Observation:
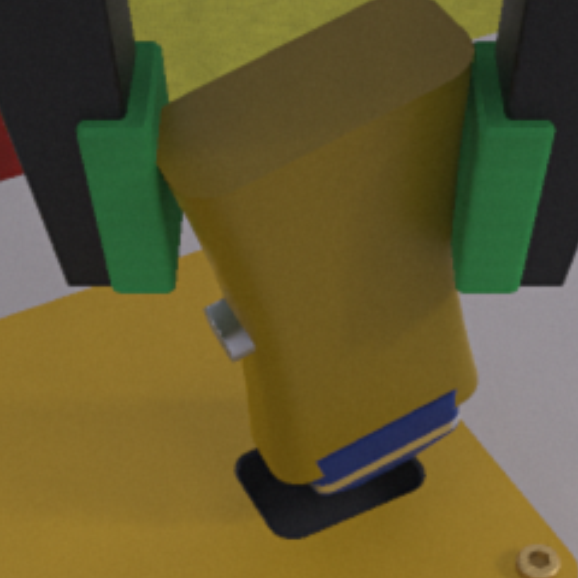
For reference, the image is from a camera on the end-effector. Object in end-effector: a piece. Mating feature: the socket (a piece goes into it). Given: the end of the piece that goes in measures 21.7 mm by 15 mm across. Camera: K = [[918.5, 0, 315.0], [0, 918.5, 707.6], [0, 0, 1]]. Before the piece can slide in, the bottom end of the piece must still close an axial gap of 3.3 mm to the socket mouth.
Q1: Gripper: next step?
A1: Swing the piece's top 9° right and 6° to the far side, pivoting on its tip. Turn it 2° counterclockwise, as seen from its top. Shift the piece 5.9 mm left and 0.8 mm to the near side. Then push it straight in.
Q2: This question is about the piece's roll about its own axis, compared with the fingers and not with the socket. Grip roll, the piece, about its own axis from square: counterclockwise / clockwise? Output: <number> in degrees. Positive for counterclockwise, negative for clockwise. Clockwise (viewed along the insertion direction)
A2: 26
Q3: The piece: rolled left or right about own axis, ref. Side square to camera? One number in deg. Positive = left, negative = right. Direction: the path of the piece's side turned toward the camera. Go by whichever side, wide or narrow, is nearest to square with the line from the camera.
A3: -19
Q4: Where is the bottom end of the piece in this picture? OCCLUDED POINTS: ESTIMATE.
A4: (371, 451)
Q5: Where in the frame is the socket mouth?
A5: (329, 471)
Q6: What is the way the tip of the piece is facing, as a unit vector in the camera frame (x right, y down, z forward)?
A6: [0.17, 0.38, 0.91]
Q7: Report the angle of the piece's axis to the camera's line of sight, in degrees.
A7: 38°
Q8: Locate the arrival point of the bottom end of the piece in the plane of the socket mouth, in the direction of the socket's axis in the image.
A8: (370, 468)
